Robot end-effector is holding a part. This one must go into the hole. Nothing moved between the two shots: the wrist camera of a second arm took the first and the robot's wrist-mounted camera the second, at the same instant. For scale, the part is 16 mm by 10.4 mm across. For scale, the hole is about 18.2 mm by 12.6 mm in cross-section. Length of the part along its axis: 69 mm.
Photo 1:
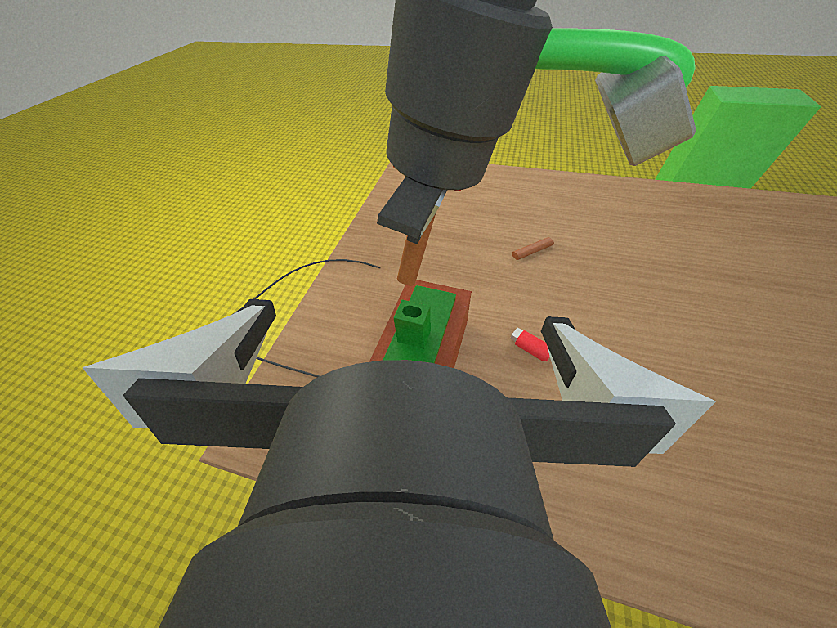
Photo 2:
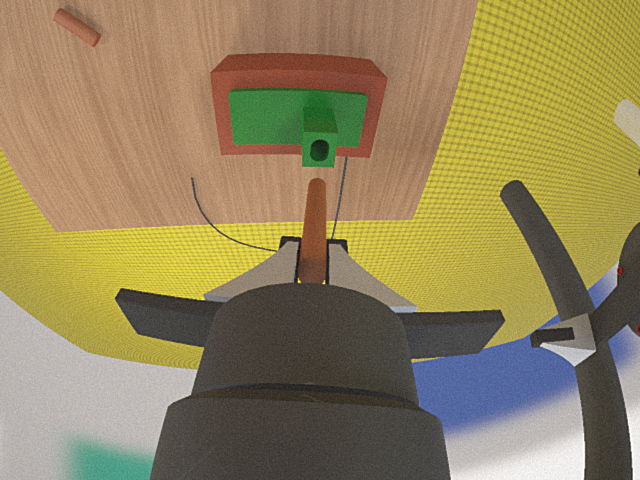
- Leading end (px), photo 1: (406, 280)
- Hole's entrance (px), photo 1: (412, 311)
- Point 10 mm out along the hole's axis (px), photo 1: (411, 304)
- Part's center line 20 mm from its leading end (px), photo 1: (410, 262)
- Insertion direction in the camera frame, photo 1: [0.04, 0.61, 0.79]
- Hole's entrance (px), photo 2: (319, 150)
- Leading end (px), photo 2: (316, 190)
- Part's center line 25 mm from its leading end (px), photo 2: (315, 212)
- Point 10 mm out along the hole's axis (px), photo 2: (320, 158)
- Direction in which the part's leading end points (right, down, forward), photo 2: [0.02, -0.60, 0.80]
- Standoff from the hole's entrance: 37 mm
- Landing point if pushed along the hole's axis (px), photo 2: (314, 155)
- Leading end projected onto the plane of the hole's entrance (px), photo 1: (408, 307)

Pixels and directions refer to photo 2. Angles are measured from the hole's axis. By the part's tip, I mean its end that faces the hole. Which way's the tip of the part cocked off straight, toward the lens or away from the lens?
Away

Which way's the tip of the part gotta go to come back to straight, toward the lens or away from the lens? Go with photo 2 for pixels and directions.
Toward

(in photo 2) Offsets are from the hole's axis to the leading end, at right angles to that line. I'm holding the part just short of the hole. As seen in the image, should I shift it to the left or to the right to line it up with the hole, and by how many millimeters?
To the right, 4 mm

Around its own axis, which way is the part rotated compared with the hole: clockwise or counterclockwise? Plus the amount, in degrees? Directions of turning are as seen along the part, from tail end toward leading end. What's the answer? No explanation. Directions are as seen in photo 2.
1° counterclockwise

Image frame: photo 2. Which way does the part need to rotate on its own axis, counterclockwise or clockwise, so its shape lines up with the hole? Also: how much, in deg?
1° clockwise

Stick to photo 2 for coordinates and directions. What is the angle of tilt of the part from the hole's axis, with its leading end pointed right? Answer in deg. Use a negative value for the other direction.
3

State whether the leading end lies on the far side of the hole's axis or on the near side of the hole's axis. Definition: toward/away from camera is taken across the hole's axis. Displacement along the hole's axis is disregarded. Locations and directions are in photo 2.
Far side

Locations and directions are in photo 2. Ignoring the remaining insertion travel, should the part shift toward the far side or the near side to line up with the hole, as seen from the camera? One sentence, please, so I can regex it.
It should shift toward the near side.
